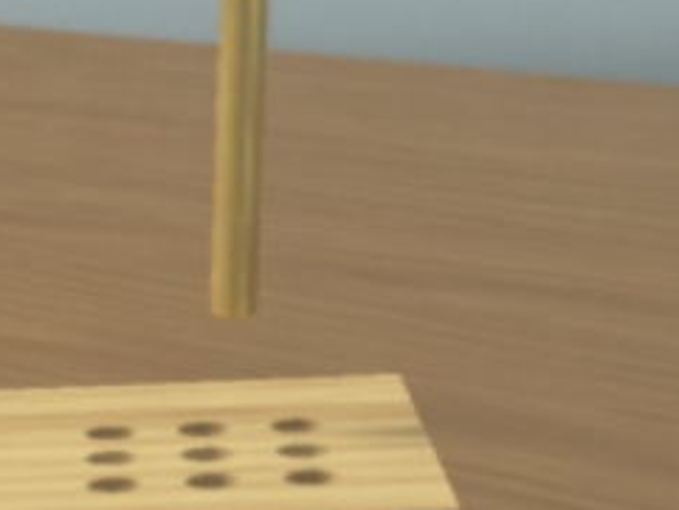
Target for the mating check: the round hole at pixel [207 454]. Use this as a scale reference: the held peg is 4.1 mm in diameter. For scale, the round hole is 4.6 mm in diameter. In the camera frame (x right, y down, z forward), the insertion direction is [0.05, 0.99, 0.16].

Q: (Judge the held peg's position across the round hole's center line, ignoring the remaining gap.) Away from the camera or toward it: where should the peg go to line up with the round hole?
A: Toward it
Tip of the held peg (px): [234, 314]
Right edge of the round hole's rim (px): [234, 453]
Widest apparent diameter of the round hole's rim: 54 px
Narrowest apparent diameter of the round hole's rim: 15 px
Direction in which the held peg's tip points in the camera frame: [-0.02, 0.99, 0.14]
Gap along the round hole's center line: 10.5 mm
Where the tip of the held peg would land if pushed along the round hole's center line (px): [238, 432]
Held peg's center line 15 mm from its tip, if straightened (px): [227, 143]
